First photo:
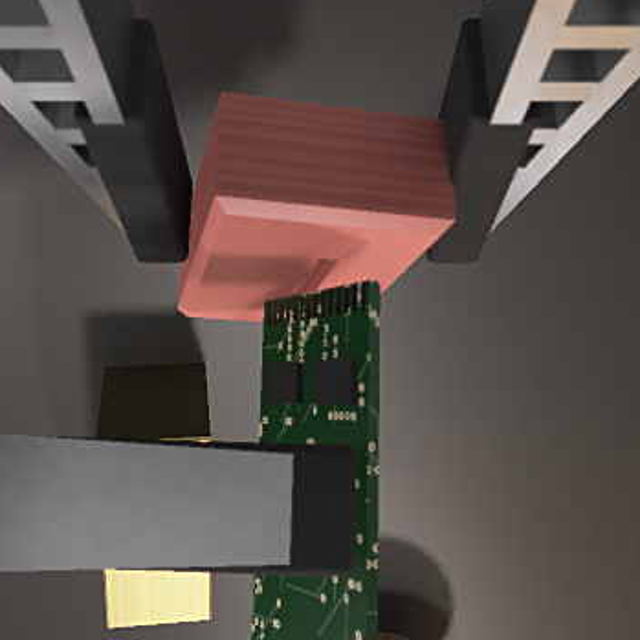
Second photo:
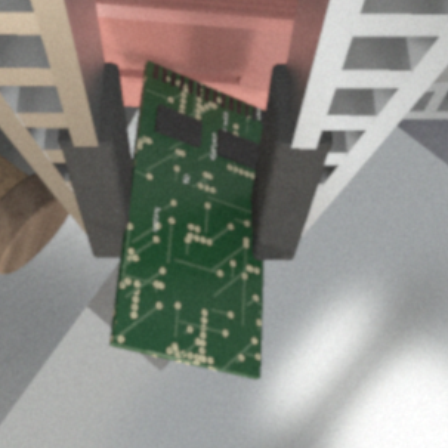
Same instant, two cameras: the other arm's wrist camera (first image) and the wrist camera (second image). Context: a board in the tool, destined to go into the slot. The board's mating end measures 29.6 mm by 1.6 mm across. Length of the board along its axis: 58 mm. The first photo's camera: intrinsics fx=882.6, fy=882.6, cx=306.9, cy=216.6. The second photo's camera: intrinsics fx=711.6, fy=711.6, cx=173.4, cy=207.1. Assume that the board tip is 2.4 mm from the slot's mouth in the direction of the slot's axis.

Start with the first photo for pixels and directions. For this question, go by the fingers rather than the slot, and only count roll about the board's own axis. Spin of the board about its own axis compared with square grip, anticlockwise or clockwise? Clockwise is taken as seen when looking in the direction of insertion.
Clockwise

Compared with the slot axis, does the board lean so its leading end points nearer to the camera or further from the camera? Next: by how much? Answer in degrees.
Nearer, 10 deg

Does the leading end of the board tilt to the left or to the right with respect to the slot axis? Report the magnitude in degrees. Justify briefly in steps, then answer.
Leading end at (316, 291)
30 mm back along its center line: (311, 510)
If it were straight, that would be at (314, 510)
The difference has a component of 3.1 px to the left
At about 7.48 px/mm, that's 3.1 / 7.48 = 0.4 mm
Its tail end leans asin(0.4 / 30) = 1° that way, so its leading end points to the right
So: Right, 1 deg

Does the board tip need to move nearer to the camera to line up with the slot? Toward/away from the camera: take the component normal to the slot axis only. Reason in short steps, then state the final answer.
The first photo: leading end at (316, 291), slot at (305, 292)
The second photo: leading end at (208, 87), slot at (169, 76)
Let g be the gap along the axis, d the offset away from the first photo's camera, and s the offset to the right in the first photo
s ≈ 1.7 mm
In the first photo it looks -0.2 mm out along the axis: 0.95 g + 0.3 d = -0.2
In the second photo it looks 7.9 mm across the axis (right is positive): -1.0 d - 0.05 s = 7.9
Solving: g = 2.3 mm, d = -8.0 mm
So: No

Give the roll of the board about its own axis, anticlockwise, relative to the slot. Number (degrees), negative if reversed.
-18

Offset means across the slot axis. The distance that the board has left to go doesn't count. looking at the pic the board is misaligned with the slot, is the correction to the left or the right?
to the left
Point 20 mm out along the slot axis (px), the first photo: (303, 424)
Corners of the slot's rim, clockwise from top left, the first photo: (319, 258), (340, 260), (293, 320), (276, 318)
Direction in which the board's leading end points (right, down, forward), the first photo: [0.03, -0.97, 0.22]
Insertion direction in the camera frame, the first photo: [0.01, -0.92, 0.38]
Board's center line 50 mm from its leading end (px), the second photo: (191, 318)
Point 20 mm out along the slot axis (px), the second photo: (178, 160)
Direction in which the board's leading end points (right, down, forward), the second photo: [0.08, -0.89, 0.45]
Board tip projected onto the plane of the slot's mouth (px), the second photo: (207, 78)
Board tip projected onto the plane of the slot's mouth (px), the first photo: (316, 276)

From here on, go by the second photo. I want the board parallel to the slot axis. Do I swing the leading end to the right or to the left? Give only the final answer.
Left

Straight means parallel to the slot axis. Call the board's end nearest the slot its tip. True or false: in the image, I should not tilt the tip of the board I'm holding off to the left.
False
